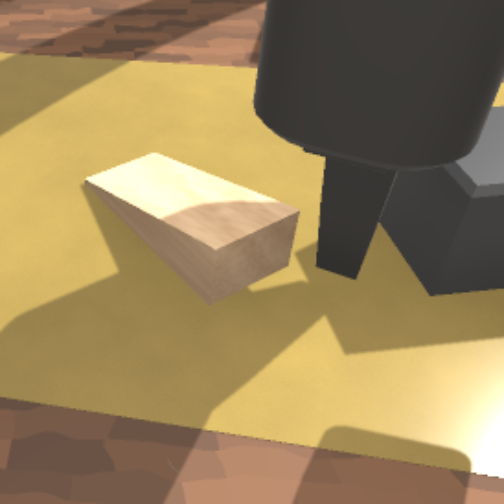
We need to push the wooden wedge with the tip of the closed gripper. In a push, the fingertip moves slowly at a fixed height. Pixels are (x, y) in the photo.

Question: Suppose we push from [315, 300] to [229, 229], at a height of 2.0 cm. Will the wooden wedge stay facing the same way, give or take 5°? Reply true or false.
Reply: true
